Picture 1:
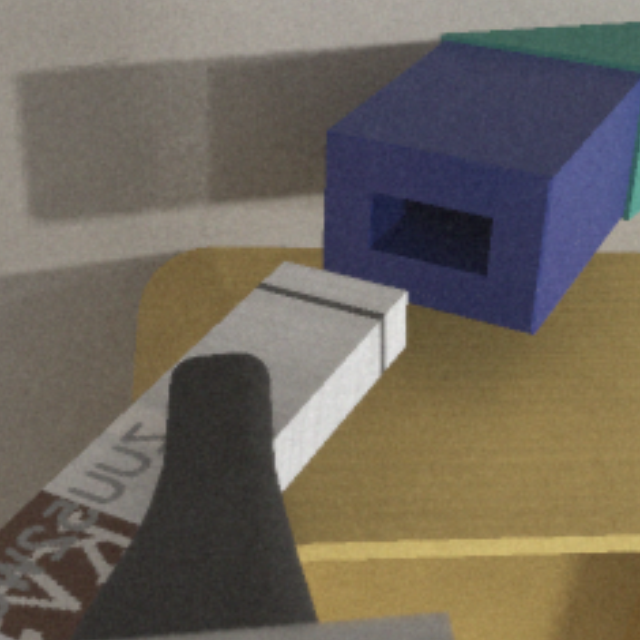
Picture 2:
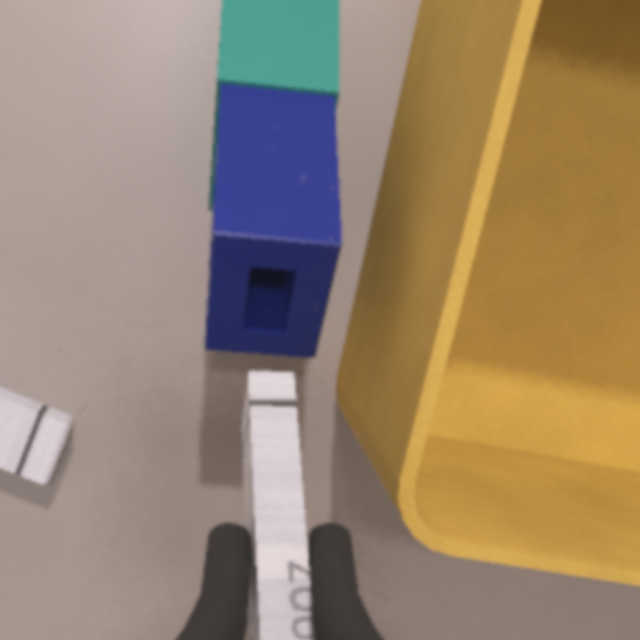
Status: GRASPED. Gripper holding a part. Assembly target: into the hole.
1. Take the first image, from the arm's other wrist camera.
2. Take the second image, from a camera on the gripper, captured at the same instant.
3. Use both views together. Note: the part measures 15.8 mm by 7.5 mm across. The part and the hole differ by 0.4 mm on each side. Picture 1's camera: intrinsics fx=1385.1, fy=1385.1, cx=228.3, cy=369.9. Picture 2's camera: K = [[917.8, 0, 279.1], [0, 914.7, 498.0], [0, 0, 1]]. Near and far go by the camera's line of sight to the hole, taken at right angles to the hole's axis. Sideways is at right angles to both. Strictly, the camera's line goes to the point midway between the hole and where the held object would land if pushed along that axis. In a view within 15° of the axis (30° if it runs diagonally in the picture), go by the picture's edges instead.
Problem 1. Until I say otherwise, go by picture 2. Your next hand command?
Swing the part's tail end 3 degrees to the left, pivoting on its tip. Shift the part 0.0016 m nearer to the camera. Then slide it straight in.

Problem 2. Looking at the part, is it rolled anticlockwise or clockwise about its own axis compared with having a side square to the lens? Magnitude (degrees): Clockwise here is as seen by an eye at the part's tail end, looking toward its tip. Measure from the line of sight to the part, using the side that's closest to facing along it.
7 degrees clockwise

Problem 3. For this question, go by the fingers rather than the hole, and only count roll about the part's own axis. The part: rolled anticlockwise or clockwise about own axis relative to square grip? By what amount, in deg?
6 degrees clockwise

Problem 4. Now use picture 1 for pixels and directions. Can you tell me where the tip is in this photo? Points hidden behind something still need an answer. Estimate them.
[347, 300]

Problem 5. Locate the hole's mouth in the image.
[428, 233]

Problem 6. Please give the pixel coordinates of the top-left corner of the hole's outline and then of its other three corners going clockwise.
[371, 191], [492, 218], [486, 276], [368, 248]

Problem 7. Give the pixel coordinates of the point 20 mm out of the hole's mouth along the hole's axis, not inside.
[363, 299]

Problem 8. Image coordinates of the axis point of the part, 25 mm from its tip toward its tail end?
[241, 411]

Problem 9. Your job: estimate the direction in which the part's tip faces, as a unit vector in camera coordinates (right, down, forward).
[0.50, -0.50, 0.70]

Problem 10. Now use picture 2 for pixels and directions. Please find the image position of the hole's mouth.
[268, 301]

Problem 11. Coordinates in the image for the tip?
[266, 397]

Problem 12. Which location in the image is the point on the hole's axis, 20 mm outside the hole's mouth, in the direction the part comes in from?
[267, 386]

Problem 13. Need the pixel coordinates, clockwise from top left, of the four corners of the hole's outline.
[250, 266], [296, 270], [285, 333], [242, 330]

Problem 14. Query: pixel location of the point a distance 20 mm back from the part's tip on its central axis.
[272, 496]

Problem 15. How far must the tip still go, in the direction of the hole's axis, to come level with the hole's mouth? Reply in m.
0.0211 m

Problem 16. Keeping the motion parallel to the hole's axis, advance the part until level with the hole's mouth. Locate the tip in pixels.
[267, 307]

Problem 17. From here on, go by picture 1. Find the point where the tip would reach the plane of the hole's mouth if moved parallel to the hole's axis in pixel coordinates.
[417, 230]

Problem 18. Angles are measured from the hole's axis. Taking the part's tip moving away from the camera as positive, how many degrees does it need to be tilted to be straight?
3°

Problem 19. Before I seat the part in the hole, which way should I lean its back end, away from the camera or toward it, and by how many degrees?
Toward the camera, by 3 degrees.

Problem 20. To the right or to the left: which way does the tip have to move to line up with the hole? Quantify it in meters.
0.0013 m right

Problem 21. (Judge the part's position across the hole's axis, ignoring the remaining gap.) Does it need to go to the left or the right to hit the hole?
right
